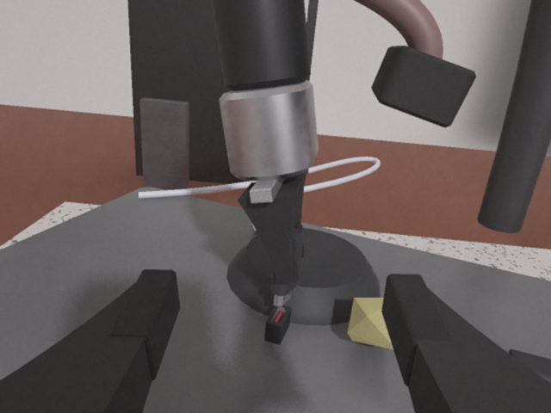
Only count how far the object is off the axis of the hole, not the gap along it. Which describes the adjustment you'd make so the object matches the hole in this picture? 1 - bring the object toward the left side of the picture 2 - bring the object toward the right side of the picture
1
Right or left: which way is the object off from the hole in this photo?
It's off to the right.
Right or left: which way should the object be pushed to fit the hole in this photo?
It should be pushed to the left.
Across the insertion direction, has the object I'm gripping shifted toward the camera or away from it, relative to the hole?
It has shifted away from the camera.
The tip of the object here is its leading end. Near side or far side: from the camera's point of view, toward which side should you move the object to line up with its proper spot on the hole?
Near side
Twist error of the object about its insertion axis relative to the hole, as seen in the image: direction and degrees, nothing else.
clockwise 13°
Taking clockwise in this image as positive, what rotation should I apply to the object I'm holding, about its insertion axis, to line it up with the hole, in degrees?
-13°
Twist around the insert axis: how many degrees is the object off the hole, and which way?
13°, clockwise
